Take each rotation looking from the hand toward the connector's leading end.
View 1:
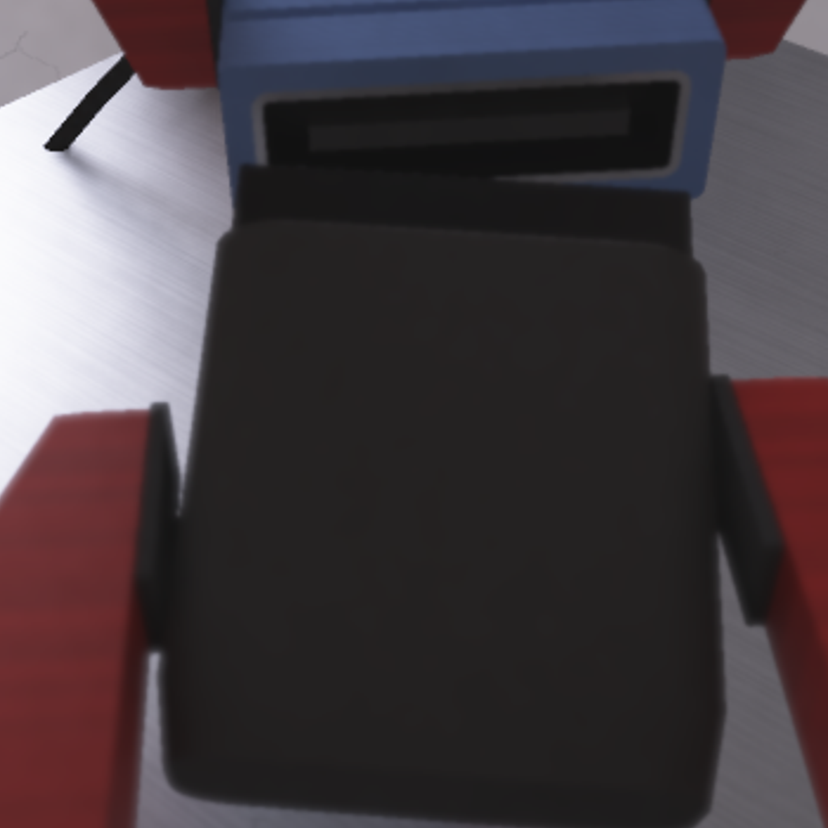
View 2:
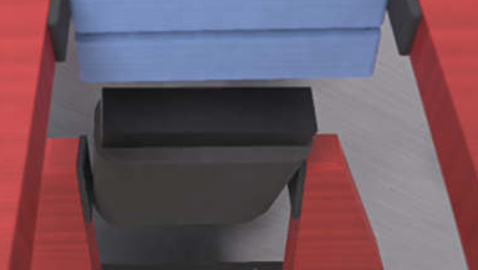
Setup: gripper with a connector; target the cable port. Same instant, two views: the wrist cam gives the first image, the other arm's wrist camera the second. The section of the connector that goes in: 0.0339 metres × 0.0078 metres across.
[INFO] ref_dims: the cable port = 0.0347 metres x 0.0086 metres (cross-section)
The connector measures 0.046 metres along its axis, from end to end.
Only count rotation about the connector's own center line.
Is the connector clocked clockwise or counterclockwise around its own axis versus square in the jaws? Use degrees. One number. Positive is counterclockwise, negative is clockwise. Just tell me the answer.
-2
